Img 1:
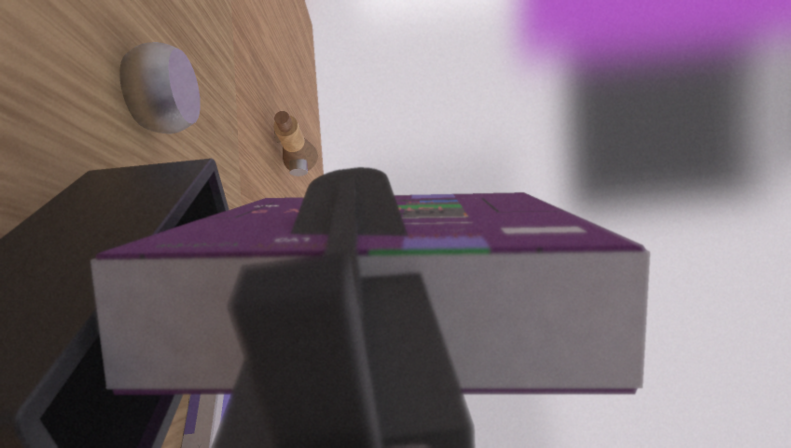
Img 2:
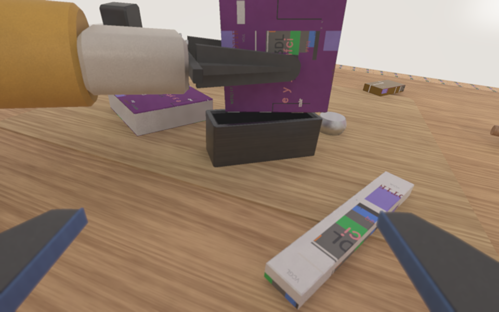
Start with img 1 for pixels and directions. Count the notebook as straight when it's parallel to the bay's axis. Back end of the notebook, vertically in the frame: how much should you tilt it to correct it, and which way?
5°, up
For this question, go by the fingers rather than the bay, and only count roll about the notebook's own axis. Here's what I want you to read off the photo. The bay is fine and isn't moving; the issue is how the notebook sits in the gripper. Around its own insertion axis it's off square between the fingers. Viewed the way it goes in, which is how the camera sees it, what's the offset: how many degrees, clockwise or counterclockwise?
20 degrees clockwise
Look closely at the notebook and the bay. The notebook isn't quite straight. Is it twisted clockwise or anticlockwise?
clockwise
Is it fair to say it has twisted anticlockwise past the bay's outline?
No
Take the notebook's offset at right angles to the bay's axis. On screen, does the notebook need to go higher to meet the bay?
No
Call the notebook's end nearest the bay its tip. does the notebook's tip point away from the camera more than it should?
yes
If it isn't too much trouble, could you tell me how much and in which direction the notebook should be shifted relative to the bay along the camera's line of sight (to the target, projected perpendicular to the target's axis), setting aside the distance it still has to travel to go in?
7.1 mm toward the camera
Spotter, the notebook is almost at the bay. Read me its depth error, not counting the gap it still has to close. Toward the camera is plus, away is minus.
-7.1 mm
